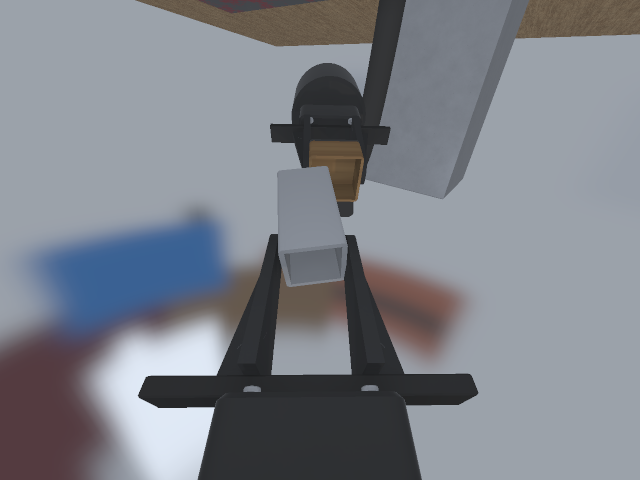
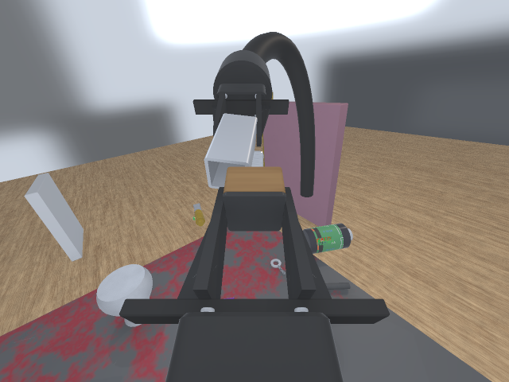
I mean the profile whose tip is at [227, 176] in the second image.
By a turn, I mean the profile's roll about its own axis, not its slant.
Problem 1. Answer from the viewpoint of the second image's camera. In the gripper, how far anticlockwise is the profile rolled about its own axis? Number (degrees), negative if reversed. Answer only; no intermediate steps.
-4
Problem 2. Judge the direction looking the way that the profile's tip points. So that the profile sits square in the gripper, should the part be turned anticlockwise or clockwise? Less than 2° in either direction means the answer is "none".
clockwise
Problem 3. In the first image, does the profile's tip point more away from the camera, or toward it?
away
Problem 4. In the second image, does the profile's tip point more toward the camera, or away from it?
toward
